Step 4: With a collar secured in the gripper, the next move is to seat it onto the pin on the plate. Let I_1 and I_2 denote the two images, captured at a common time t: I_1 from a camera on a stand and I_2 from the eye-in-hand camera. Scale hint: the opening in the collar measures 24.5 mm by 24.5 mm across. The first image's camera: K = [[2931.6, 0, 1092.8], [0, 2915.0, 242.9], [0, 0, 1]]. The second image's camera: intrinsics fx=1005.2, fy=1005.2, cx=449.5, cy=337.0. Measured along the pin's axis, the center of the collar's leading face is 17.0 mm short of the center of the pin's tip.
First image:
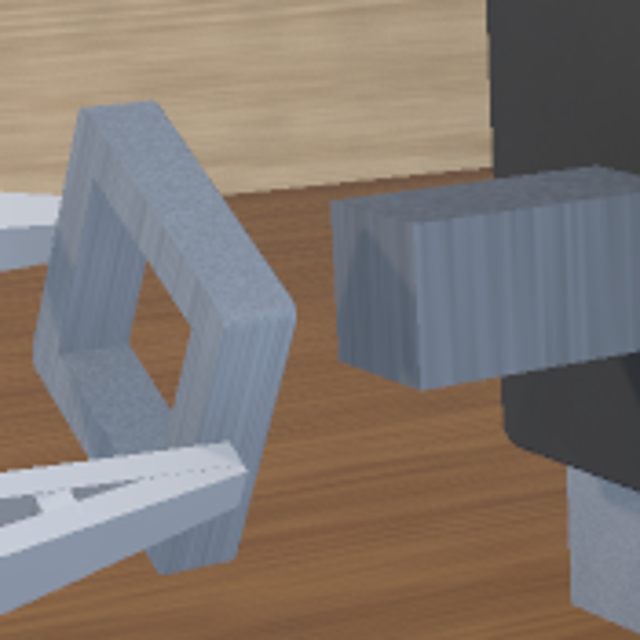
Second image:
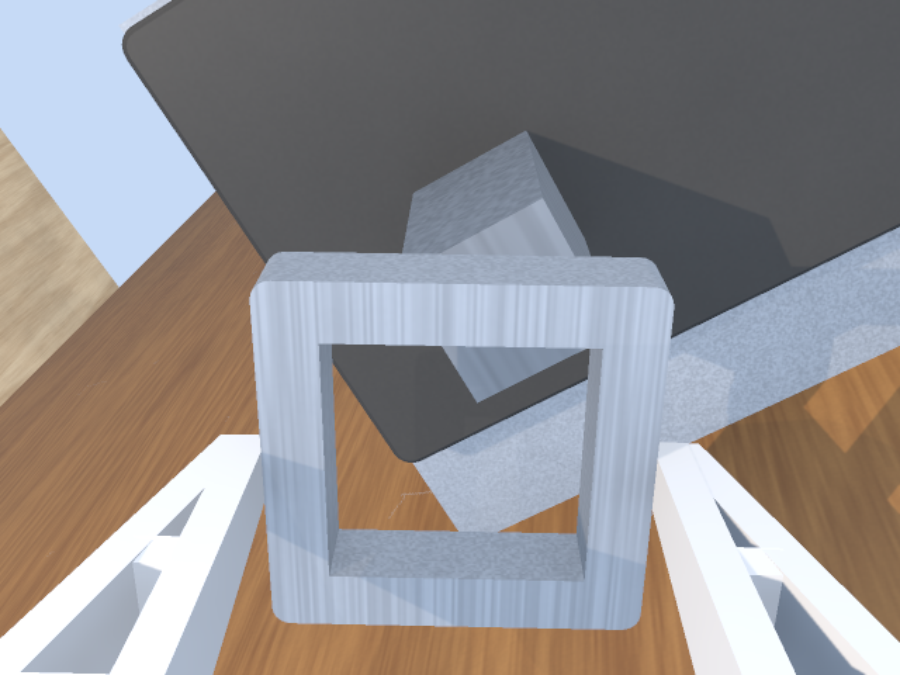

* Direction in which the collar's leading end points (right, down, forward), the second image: [0.02, -0.40, 0.92]
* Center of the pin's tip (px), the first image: x=375, y=294
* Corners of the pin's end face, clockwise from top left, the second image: x=397, y=276, x=542, y=198, x=616, y=333, x=477, y=402
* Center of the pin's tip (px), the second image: x=508, y=305
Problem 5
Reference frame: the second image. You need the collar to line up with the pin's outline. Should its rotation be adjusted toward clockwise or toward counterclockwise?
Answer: It should be adjusted toward counterclockwise.
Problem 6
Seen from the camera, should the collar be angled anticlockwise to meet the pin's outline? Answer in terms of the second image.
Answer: Yes
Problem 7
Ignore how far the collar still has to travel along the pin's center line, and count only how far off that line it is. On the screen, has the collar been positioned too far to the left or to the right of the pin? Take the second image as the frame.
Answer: It has been positioned too far to the left.
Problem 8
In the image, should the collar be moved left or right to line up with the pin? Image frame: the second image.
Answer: Right
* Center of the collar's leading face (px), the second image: x=459, y=426
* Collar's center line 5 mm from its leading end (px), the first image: x=148, y=337
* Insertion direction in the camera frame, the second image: [0.02, -0.40, 0.92]
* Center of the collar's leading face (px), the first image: x=194, y=330
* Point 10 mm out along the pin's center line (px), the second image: x=512, y=341
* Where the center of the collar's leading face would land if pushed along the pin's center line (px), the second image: x=460, y=354
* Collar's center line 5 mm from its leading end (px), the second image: x=458, y=452
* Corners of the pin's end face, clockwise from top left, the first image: x=330, y=200, x=413, y=224, x=420, y=391, x=338, y=360
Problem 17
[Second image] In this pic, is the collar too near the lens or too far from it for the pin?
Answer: Too far
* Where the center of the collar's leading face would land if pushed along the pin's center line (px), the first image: x=341, y=307
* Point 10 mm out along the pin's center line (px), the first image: x=288, y=307
